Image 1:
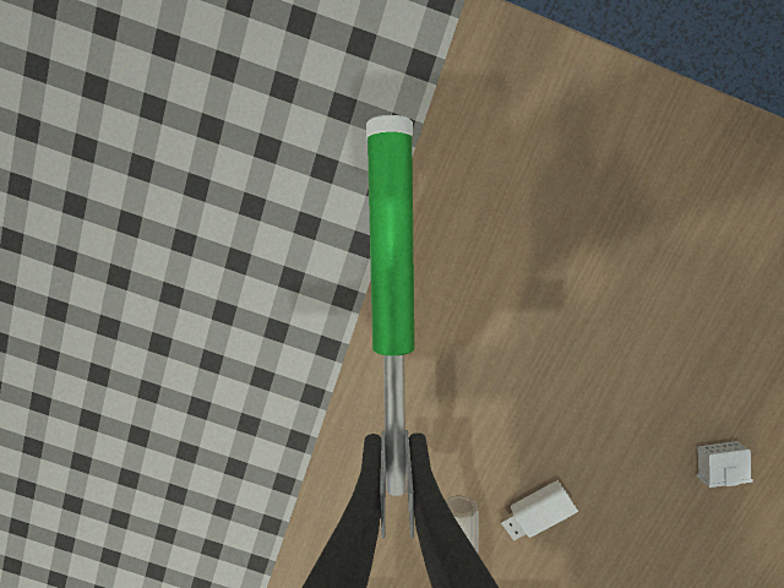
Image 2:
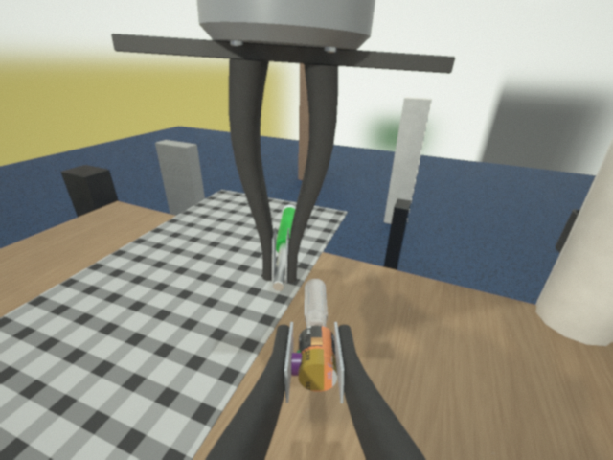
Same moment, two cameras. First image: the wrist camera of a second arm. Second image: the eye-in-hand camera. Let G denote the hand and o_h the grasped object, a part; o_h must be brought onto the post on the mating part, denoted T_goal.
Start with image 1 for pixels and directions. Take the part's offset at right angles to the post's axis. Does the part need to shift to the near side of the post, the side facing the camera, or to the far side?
far
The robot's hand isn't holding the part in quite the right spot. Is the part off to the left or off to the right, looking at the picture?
It's off to the right.
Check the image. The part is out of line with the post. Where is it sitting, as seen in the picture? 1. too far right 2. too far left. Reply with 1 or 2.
1
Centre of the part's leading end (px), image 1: (460, 505)
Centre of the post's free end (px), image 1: (396, 490)
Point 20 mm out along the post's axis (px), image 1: (397, 548)
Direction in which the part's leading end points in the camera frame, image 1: [-0.02, -0.99, -0.12]
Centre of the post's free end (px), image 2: (278, 286)
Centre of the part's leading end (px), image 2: (315, 286)
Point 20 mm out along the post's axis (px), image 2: (274, 310)
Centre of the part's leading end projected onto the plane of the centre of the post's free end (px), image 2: (315, 283)
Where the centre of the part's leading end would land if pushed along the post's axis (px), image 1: (460, 496)
